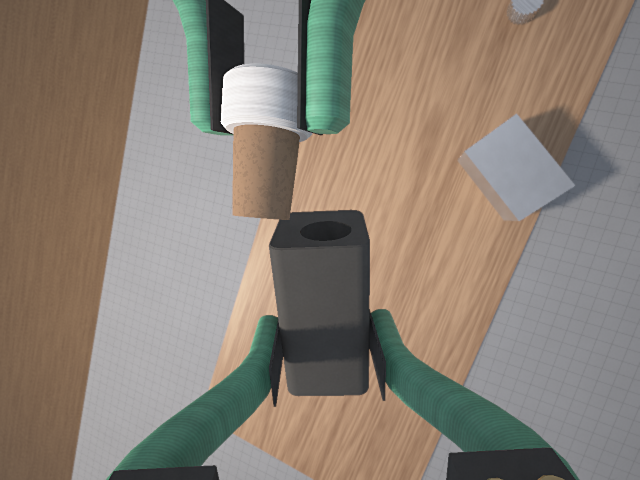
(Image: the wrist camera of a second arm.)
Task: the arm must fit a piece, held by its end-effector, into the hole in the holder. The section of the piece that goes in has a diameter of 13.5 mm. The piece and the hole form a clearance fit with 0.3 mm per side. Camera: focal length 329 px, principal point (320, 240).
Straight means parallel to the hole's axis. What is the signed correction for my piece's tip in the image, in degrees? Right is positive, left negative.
10°

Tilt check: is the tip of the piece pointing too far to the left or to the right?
left

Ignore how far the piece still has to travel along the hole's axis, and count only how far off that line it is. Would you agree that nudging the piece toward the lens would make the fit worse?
Yes

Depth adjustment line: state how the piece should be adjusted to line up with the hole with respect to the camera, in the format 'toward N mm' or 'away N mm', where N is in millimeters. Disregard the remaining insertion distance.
away 15.8 mm

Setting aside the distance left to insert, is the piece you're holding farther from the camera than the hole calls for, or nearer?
Nearer

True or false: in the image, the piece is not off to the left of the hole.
False

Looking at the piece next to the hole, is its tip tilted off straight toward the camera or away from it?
Its tip is tilted off toward the camera.

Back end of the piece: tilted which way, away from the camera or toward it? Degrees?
Away from the camera, 19°

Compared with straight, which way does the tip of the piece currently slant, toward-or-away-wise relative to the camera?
Toward the camera
